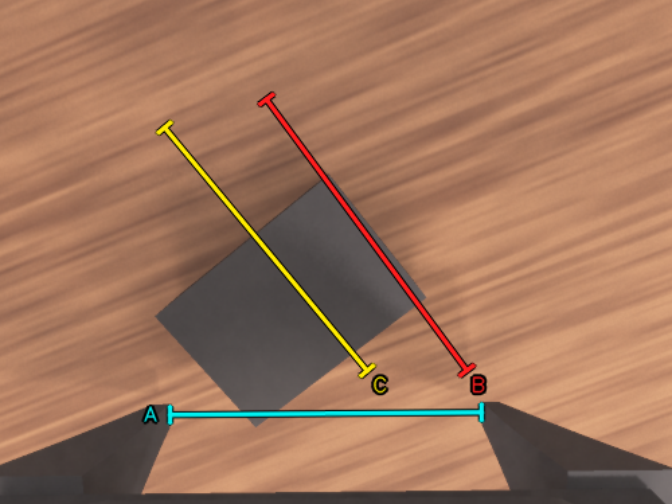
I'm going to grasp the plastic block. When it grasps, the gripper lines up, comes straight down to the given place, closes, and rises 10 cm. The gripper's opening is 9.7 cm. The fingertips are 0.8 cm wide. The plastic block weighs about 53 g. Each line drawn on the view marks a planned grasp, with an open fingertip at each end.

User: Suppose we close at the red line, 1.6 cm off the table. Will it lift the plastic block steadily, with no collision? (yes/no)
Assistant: yes
